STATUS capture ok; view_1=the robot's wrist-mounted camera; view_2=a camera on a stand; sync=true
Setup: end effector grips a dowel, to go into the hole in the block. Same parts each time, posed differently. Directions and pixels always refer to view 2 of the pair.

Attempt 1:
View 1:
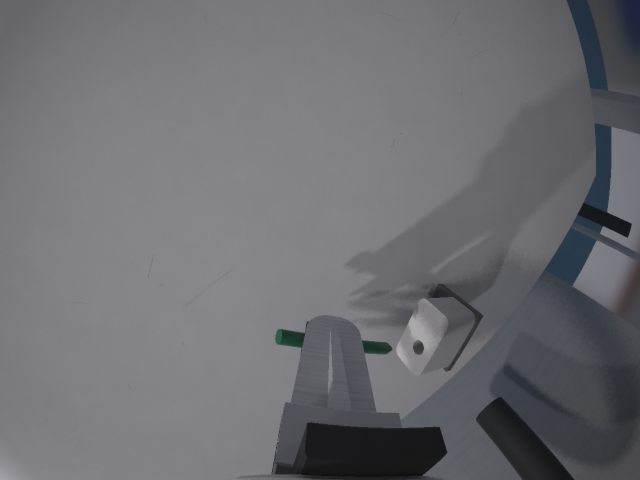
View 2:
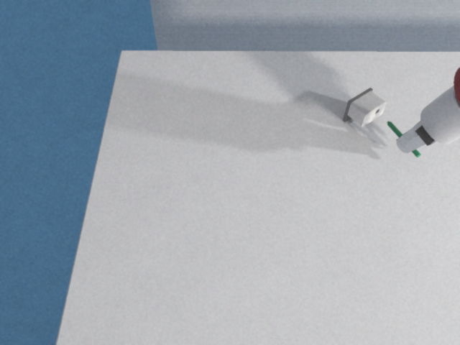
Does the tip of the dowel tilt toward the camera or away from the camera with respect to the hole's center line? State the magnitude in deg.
away, 8 deg
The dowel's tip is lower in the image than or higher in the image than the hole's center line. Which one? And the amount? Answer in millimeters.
lower, 2.1 mm

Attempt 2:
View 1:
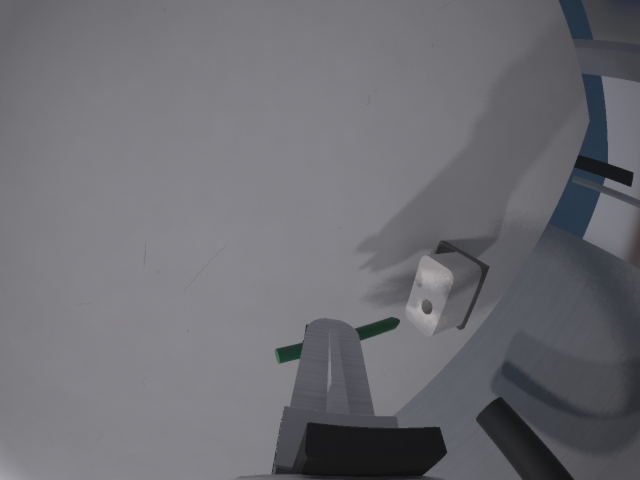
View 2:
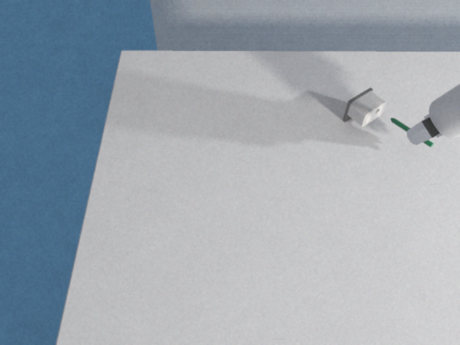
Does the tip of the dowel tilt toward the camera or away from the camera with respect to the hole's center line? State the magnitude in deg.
away, 1 deg
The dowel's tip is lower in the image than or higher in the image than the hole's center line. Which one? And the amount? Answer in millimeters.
higher, 3.3 mm

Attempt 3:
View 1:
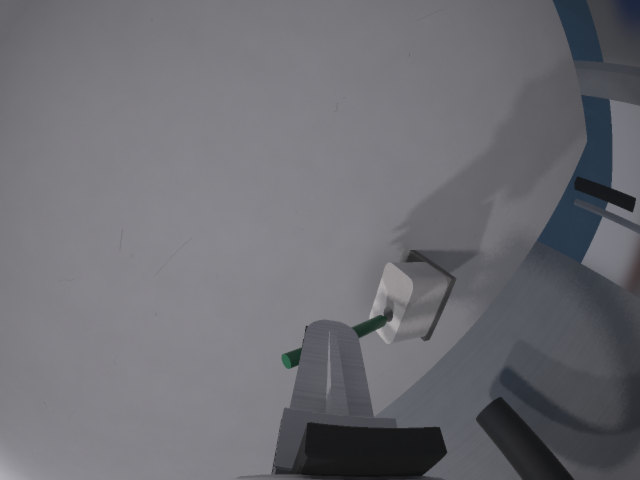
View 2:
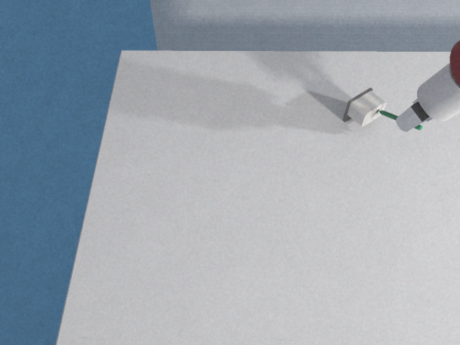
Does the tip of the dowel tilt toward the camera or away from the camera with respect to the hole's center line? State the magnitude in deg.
away, 14 deg
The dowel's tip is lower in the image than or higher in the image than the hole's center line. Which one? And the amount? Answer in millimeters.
higher, 2.2 mm
